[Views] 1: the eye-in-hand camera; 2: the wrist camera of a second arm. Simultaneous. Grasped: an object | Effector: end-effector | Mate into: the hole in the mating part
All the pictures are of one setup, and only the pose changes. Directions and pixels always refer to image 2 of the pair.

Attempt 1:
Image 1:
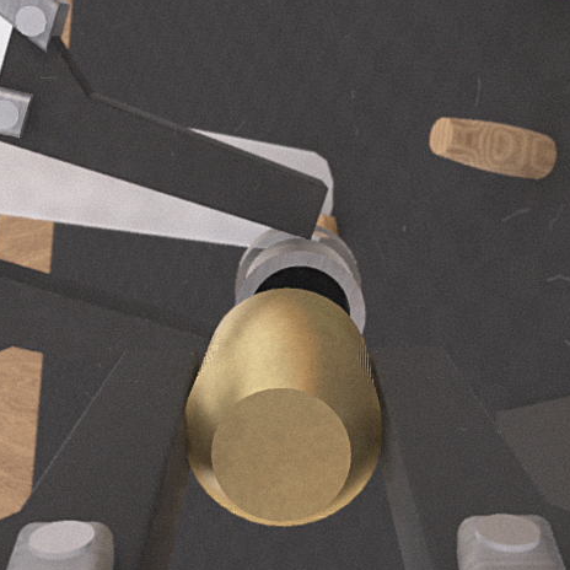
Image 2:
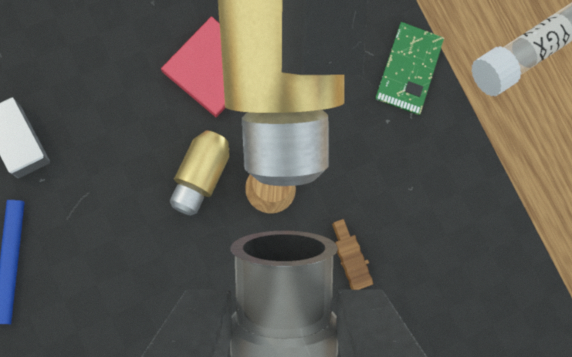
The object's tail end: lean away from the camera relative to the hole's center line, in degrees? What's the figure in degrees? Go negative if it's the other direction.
-2
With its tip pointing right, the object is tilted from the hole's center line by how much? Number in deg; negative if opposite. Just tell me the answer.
2
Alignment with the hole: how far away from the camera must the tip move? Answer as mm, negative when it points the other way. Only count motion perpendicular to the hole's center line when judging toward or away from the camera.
2
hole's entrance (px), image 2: (284, 247)
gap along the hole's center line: 14 mm

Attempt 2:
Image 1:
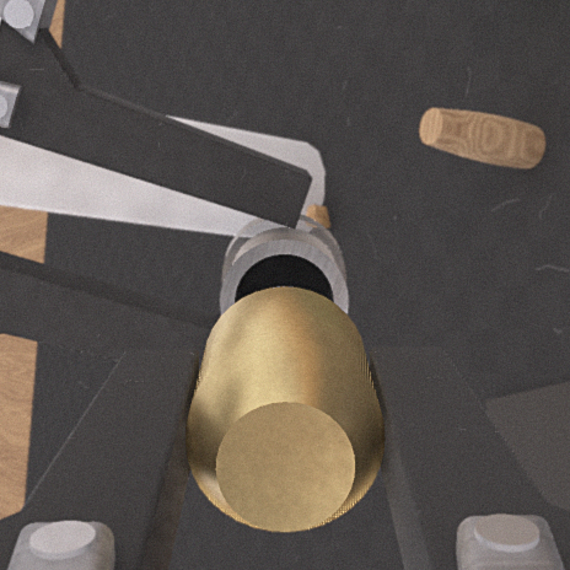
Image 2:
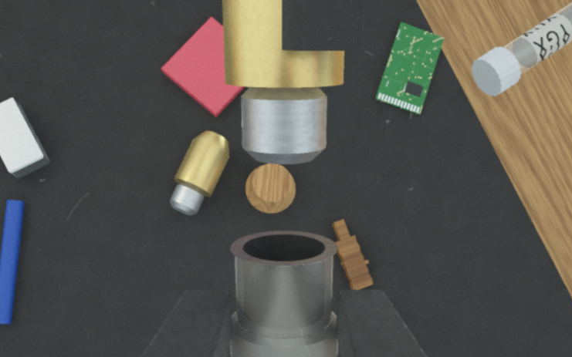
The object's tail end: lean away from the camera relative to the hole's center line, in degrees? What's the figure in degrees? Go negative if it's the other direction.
0
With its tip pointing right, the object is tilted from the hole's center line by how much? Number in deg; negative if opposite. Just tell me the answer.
0
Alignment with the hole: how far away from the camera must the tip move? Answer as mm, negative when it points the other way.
0
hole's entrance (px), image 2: (284, 247)
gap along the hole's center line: 18 mm
